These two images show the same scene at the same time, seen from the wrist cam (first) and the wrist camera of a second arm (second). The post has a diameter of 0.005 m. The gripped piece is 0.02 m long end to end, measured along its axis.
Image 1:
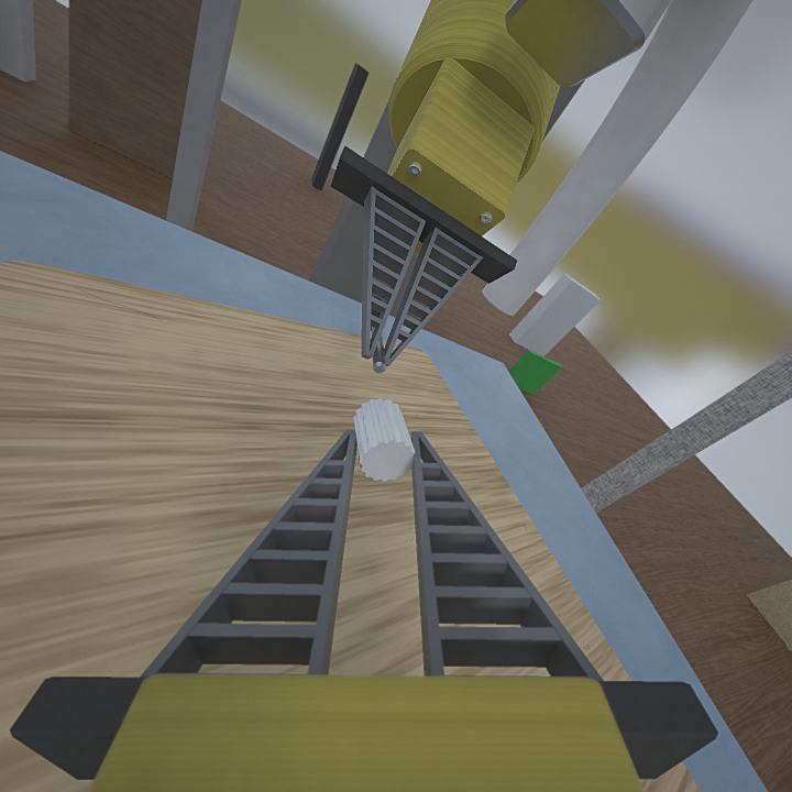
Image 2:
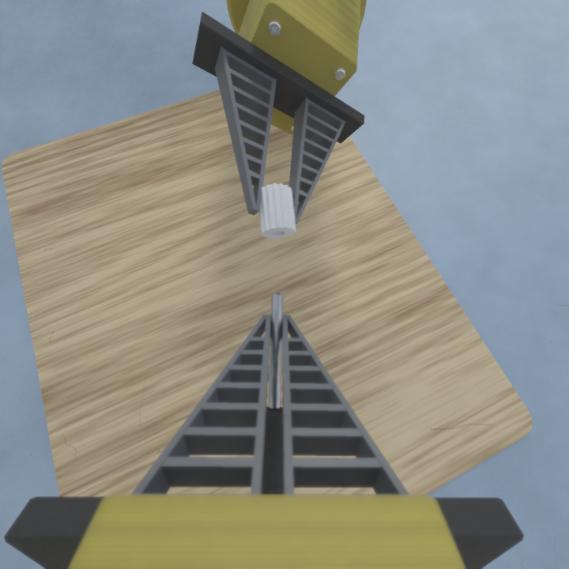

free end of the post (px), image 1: [379, 369]
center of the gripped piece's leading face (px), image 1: [377, 418]
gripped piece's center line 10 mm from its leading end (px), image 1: [382, 438]
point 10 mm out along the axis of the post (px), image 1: [380, 382]
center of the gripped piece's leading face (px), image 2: [278, 233]
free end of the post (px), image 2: [277, 292]
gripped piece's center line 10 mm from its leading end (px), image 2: [276, 212]
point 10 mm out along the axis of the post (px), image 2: [277, 269]
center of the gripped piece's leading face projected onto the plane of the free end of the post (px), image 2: [277, 293]
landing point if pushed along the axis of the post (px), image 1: [375, 376]

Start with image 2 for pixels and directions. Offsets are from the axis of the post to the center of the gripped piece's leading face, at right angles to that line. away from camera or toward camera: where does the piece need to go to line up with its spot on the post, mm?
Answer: toward camera, 3.4 mm

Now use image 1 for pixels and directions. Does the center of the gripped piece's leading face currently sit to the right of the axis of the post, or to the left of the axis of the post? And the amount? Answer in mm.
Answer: 1.8 mm left

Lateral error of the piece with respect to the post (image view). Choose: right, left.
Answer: Left

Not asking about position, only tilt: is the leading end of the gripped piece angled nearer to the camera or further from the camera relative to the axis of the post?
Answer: nearer
